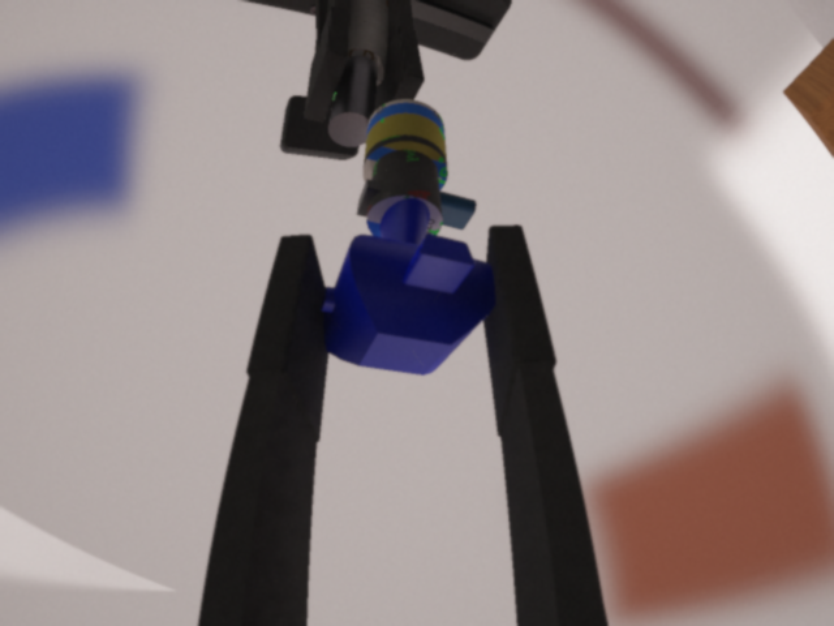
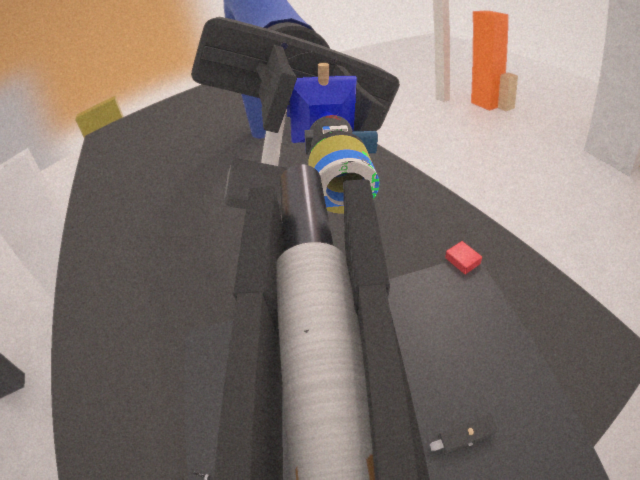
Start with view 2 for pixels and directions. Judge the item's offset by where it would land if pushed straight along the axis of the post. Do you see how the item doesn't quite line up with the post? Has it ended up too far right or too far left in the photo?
It's ended up too far right.

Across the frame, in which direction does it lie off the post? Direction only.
right

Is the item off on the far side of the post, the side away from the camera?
Yes

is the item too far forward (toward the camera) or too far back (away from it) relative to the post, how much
too far back, 7.4 mm

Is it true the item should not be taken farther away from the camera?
Yes
